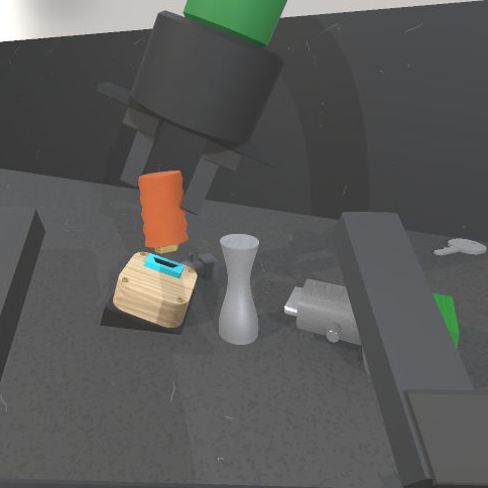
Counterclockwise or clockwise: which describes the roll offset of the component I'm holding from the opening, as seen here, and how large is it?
Counterclockwise, 26.8°.
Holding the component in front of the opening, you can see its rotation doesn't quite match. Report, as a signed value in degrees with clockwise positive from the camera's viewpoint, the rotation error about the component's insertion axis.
-26.8 degrees
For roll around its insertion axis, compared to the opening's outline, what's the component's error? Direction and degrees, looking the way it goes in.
Counterclockwise 26.8°
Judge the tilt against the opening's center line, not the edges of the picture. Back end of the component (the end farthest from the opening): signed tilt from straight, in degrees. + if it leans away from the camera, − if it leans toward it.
5.4°
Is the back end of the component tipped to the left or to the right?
left
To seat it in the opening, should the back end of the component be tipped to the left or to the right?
right
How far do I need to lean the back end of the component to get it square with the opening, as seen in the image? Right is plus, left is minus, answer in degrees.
20.5°
